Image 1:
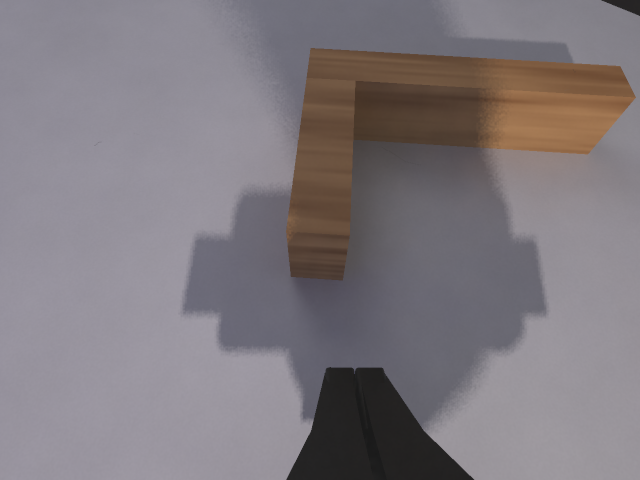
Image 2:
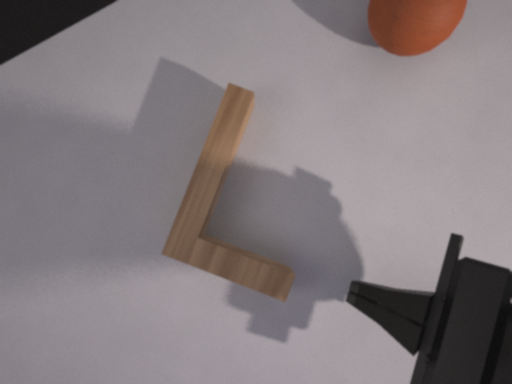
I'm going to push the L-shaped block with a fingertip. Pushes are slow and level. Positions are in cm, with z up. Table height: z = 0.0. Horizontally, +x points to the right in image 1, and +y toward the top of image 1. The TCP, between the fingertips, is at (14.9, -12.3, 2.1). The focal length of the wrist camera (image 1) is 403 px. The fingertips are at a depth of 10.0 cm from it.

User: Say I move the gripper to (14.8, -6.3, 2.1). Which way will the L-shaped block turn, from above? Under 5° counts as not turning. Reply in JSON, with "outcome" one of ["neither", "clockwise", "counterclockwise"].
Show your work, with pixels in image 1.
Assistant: The push goes from (353, 392) to (343, 196).
In image 1, it goes mostly up.
The center of mass is at (411, 127). Projected to the push's height, it's at (415, 115).
The push's line passes left of the center of mass.
Pushing up, left of the center of mass, turns it clockwise.
Answer: {"outcome": "clockwise"}
